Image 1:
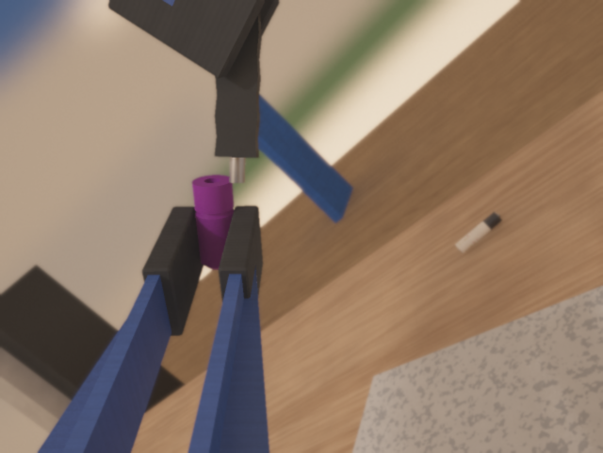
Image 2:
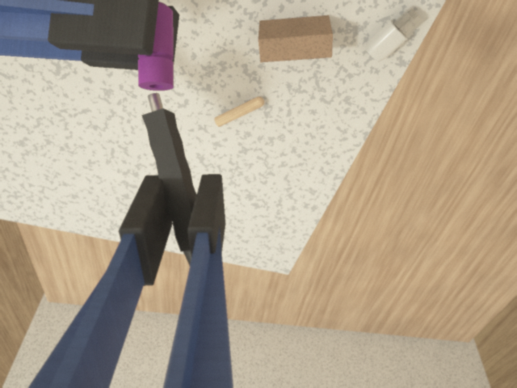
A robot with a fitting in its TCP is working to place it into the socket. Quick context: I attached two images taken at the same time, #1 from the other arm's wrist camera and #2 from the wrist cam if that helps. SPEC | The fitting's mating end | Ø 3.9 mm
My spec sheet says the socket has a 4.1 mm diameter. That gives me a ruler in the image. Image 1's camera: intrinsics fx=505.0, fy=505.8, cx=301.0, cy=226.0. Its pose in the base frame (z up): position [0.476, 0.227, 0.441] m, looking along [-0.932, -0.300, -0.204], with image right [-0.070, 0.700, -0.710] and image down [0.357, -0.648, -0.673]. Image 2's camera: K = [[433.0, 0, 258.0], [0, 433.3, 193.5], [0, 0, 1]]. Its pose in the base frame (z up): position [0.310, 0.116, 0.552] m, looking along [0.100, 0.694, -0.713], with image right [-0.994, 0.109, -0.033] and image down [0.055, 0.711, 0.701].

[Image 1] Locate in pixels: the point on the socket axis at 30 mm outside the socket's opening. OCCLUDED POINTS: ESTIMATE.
(200, 58)

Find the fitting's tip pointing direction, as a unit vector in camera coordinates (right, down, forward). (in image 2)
[-0.27, -0.96, 0.01]

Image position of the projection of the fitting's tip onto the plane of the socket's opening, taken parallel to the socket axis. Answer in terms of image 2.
(153, 93)

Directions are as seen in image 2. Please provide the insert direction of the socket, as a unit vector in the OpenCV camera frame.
[-0.02, -1.00, 0.02]

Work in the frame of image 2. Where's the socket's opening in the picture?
(156, 86)

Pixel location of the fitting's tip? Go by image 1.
(237, 182)

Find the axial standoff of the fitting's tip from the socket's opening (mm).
0.6

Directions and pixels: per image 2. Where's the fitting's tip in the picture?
(153, 94)

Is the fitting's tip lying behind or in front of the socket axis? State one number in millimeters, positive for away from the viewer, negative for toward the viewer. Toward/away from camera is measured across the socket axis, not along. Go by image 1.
-5.0

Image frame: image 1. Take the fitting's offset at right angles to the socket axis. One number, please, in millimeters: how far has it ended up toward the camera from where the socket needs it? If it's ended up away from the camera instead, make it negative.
+5.0 mm

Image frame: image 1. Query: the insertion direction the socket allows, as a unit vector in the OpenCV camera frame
[0.02, 0.92, 0.39]

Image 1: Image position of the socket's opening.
(212, 180)

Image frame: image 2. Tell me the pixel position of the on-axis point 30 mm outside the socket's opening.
(157, 187)

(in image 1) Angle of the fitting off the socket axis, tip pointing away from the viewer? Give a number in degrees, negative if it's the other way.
-13.6

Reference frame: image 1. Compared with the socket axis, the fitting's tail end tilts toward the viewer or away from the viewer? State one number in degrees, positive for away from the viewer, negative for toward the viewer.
+13.6

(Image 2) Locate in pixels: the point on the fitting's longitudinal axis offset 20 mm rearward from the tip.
(170, 156)

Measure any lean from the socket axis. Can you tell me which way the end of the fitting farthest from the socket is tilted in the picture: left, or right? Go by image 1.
Right

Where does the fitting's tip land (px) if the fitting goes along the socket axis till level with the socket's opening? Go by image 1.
(237, 184)

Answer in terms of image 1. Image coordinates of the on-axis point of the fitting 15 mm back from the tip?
(237, 121)
